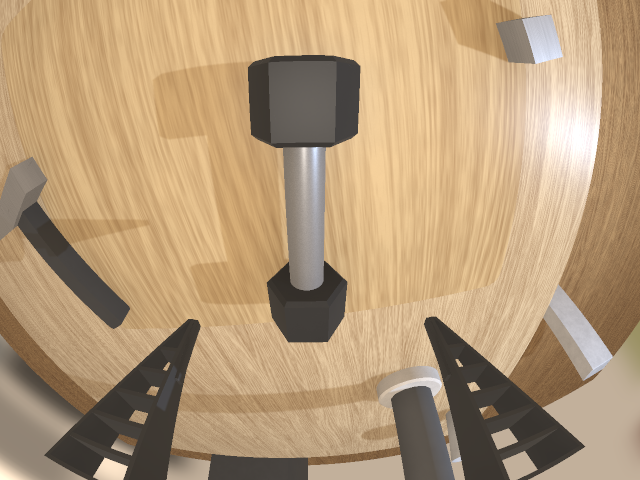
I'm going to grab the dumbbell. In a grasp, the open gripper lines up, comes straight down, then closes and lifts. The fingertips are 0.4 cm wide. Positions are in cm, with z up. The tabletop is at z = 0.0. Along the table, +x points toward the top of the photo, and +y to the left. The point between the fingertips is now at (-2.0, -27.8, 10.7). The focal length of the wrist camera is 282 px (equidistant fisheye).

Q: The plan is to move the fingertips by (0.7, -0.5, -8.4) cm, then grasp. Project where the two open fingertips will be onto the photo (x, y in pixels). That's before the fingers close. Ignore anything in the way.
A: (244, 215) and (392, 215)

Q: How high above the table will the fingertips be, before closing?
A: 2.3 cm

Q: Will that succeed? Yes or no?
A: Yes

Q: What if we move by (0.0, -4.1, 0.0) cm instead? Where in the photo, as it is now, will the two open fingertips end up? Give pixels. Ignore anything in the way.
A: (294, 325) and (499, 311)

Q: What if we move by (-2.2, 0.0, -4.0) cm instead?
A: (229, 296) and (395, 294)
